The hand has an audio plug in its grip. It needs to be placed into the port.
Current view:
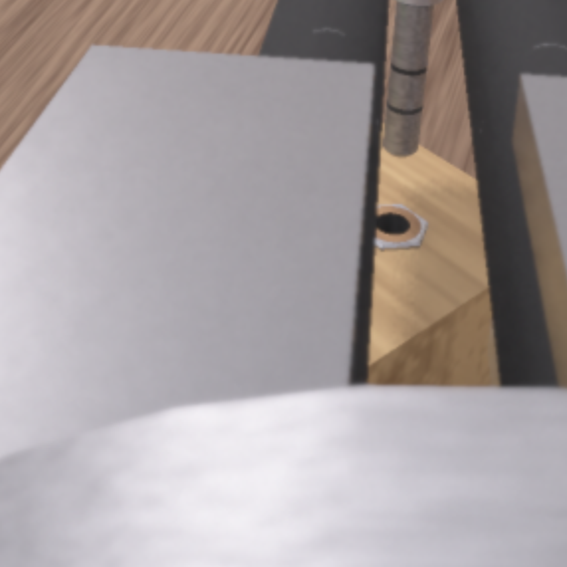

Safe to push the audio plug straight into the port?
Yes. It's lined up and straight, so push it straight in.
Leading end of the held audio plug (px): [399, 150]
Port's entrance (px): [392, 223]
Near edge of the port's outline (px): [391, 235]
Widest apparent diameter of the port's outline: 36 px
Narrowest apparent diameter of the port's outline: 22 px
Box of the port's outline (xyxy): [374, 212, 410, 235]
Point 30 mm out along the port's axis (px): [407, 77]

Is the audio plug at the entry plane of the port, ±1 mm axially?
No
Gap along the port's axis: 16 mm
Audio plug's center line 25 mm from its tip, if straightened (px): [413, 21]
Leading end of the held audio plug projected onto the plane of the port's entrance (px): [392, 224]
